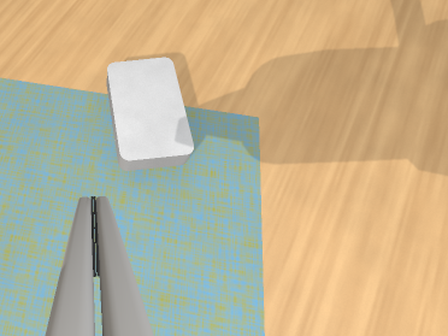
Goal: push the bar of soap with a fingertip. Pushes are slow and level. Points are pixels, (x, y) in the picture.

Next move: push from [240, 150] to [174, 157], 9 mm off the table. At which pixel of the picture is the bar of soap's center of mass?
[146, 112]

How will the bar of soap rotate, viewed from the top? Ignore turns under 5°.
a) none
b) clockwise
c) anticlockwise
b
